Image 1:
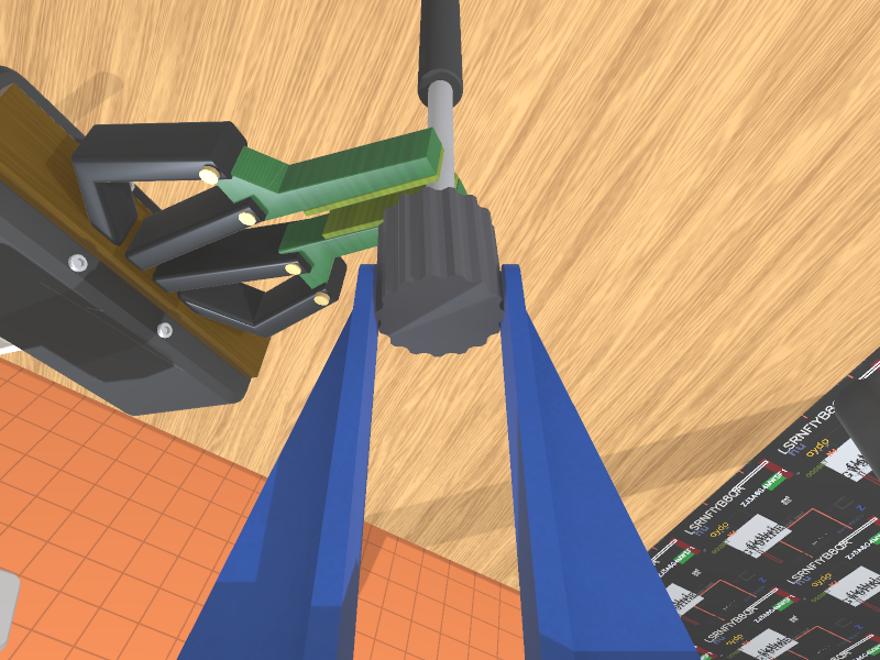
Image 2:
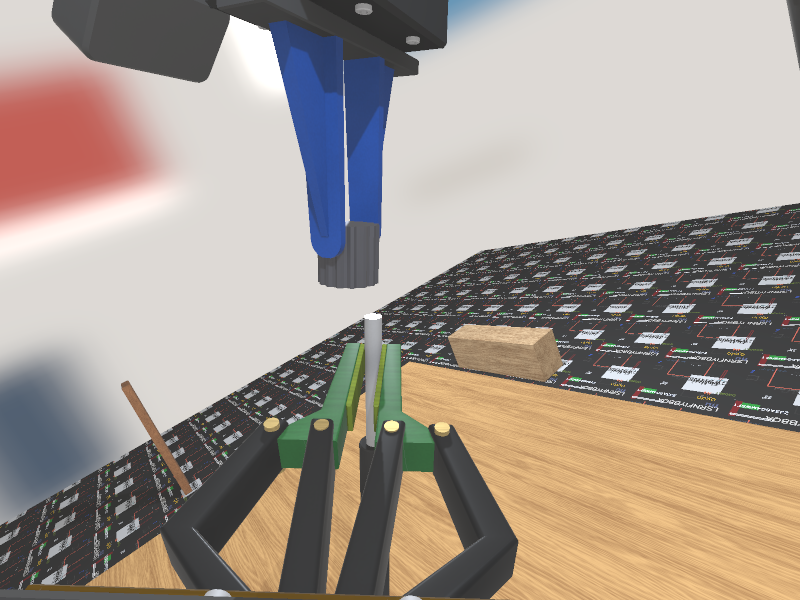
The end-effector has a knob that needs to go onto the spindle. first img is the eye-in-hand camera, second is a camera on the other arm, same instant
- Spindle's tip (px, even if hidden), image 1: (440, 227)
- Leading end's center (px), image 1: (436, 232)
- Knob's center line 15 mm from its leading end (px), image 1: (439, 286)
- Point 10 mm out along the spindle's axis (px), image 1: (440, 257)
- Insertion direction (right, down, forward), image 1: [0.00, -0.78, 0.62]
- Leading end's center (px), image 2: (348, 281)
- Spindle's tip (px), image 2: (373, 316)
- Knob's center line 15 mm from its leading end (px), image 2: (348, 244)
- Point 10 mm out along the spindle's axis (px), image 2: (372, 292)
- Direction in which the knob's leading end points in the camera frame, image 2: [-0.04, 0.96, 0.26]
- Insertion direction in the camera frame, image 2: [-0.01, 0.96, 0.29]
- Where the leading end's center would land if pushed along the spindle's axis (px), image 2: (349, 313)
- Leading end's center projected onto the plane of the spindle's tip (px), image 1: (436, 191)
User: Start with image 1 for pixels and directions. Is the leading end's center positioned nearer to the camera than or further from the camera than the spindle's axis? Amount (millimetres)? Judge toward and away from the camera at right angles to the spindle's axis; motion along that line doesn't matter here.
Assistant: 10.7 mm nearer
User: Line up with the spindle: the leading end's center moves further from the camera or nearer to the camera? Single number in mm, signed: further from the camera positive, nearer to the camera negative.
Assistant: 10.7
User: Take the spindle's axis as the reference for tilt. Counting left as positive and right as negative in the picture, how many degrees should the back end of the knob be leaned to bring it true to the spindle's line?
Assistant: 2°
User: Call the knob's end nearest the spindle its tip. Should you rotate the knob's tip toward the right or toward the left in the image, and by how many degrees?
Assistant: Toward the right, 2°
